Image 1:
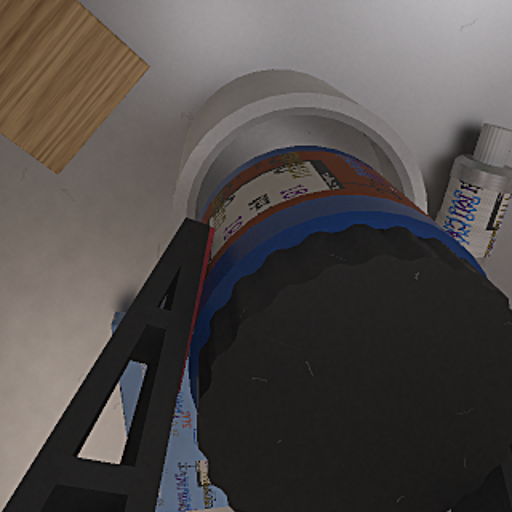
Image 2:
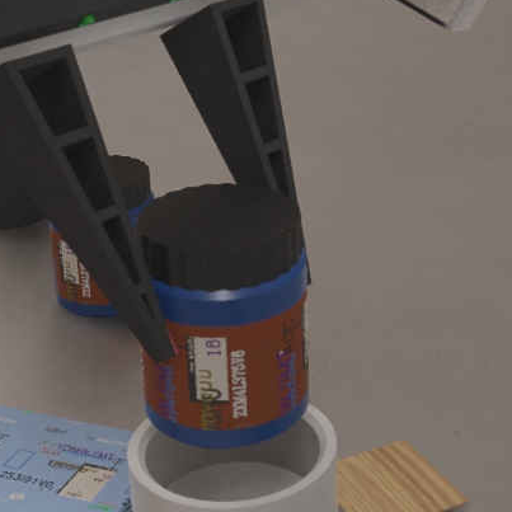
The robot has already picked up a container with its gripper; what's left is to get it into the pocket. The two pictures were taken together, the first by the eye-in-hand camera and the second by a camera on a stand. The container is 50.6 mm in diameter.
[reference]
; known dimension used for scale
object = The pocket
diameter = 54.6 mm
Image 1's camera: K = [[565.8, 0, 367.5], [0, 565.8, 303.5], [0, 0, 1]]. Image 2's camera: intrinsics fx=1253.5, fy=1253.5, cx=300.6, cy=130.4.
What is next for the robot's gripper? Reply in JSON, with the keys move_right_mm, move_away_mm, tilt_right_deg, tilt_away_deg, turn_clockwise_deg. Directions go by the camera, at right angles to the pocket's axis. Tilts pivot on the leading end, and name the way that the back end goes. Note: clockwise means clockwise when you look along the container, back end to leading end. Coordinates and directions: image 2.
{"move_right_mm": 0.8, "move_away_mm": -2.8, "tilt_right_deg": -1, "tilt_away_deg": 1, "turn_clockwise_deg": 0}
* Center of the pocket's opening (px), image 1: (306, 227)
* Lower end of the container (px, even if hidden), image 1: (304, 253)
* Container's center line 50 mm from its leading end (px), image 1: (354, 364)
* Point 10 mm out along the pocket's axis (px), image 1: (312, 241)
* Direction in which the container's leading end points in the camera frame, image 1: [-0.26, -0.43, 0.86]
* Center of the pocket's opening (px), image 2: (232, 443)
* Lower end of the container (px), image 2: (227, 404)
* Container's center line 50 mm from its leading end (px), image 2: (220, 259)
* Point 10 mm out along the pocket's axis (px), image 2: (230, 415)
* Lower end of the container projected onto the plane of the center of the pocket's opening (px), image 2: (229, 438)
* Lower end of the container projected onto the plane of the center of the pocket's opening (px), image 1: (297, 234)
